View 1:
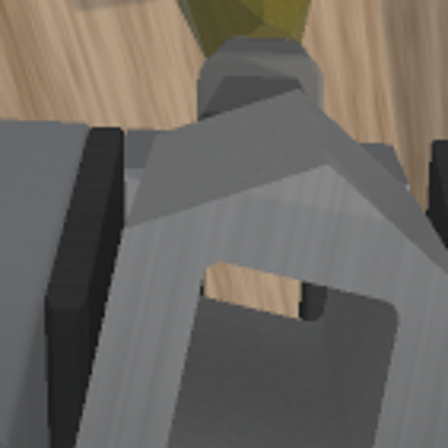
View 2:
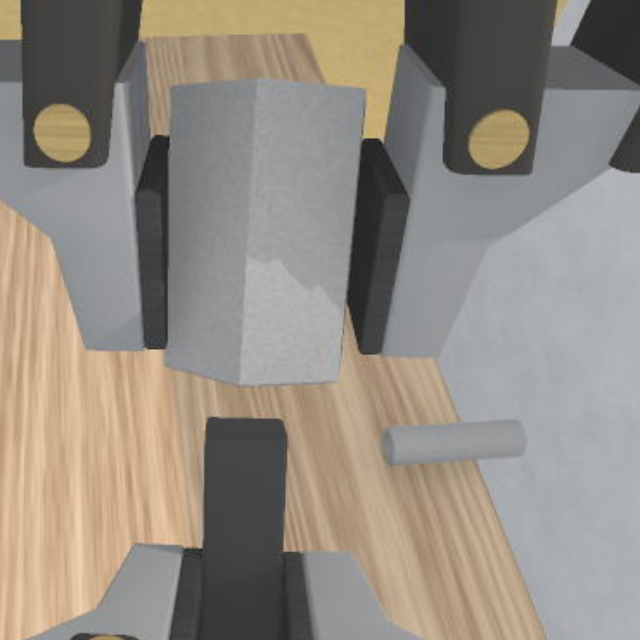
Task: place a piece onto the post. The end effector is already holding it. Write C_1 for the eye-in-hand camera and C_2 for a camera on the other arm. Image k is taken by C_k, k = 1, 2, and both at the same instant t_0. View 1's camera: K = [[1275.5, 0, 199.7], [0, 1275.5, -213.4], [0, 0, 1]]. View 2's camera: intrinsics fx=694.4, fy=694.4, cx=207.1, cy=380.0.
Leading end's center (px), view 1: [267, 238]
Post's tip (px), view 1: [257, 177]
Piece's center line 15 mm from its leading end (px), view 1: [274, 301]
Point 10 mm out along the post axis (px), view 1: [256, 196]
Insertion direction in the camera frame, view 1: [0.05, 0.17, 0.98]
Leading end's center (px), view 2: [255, 363]
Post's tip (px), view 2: [245, 427]
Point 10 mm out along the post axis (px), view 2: [247, 344]
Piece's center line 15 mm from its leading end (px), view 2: [264, 228]
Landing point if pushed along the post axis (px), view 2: [253, 434]
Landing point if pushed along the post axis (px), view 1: [267, 218]

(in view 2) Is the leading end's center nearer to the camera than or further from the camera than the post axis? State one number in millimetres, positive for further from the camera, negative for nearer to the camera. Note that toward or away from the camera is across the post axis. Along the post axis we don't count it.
-3.1

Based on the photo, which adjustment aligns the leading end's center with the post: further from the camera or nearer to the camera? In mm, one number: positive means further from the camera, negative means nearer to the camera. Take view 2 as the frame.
3.1

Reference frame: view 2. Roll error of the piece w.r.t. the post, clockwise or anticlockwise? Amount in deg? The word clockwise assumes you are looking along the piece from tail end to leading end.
11° clockwise

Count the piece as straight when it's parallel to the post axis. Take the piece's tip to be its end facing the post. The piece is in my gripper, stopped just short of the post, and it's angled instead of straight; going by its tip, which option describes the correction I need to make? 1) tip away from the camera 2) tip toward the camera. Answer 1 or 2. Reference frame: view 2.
2

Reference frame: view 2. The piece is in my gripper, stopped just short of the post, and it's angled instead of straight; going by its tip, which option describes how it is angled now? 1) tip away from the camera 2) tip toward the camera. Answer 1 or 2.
1

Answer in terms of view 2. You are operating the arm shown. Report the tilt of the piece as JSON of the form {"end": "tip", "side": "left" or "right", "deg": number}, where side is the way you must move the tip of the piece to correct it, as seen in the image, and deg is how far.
{"end": "tip", "side": "right", "deg": 2}

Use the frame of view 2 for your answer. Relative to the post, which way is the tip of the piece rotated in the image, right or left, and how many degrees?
Left, 2 degrees

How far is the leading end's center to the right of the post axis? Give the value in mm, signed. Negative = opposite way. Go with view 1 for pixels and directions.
0.8

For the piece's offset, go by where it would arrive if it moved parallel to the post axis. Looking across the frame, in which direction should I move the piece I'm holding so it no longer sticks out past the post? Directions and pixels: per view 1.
To the left.

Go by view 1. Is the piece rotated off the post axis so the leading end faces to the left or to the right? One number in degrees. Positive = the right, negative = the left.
-1
